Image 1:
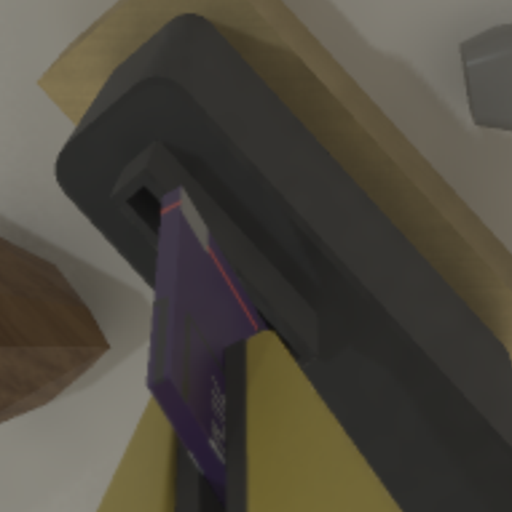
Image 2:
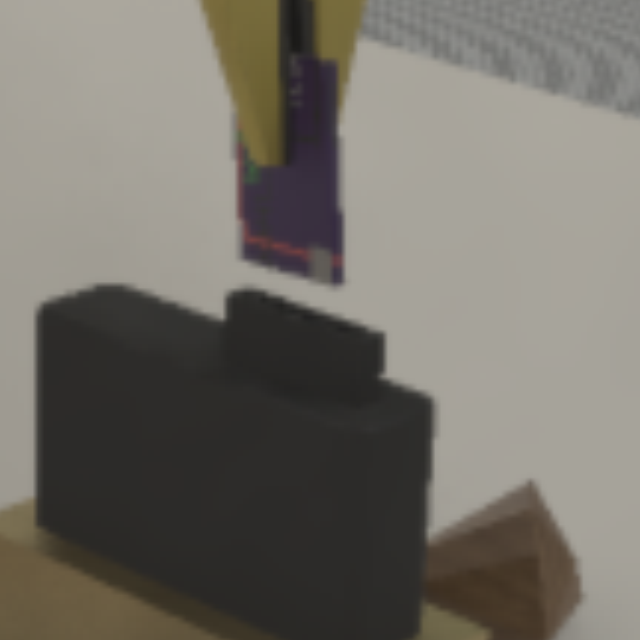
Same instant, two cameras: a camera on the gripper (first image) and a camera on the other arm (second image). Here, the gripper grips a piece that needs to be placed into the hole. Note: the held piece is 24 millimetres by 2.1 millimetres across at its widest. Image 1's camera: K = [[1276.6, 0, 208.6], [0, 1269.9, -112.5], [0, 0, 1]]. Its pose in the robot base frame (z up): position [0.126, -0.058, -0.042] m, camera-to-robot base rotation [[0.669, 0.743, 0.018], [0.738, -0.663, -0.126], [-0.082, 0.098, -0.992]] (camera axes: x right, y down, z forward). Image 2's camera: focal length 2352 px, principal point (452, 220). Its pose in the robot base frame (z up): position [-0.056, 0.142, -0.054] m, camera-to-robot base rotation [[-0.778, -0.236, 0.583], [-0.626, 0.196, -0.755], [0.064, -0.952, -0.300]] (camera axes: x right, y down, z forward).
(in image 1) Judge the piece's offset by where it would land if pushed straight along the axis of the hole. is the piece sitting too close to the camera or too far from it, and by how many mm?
too close to the camera, 2.4 mm

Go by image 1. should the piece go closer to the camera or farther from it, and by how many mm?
farther from the camera, 2.4 mm

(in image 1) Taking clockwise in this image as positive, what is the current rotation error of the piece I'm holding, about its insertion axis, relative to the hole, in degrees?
+14°

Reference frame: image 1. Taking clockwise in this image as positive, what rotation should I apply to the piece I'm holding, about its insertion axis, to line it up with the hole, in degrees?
-14°

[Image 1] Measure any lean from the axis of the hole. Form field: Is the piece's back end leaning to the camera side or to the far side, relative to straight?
The back end leans 6° to the far side.

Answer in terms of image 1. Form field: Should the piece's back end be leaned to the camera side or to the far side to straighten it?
The back end should be leaned 6° to the camera side.
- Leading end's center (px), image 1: (231, 287)
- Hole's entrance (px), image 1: (213, 279)
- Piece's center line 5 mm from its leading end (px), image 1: (231, 314)
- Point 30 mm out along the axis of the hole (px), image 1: (184, 426)
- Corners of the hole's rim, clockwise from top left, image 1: (125, 201), (144, 184), (301, 356), (282, 372)
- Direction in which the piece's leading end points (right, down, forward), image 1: [0.00, -0.21, 0.98]
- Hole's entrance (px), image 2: (304, 311)
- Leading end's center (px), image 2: (291, 272)
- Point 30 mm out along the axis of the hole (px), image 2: (313, 114)
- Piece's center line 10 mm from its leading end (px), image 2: (288, 205)
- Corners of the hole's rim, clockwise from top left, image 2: (236, 292), (249, 288), (373, 331), (361, 336)
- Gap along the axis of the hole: 6.8 mm
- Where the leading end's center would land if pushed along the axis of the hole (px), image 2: (289, 316)
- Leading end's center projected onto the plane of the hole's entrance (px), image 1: (235, 261)
